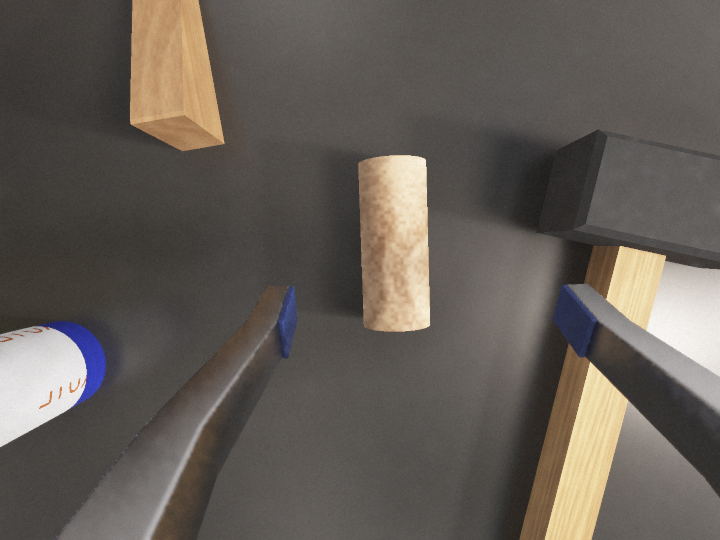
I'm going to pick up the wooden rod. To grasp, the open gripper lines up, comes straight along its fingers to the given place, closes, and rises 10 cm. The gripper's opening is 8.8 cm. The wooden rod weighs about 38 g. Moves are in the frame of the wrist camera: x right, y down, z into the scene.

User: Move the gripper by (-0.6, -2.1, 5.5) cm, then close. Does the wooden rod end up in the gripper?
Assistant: Yes
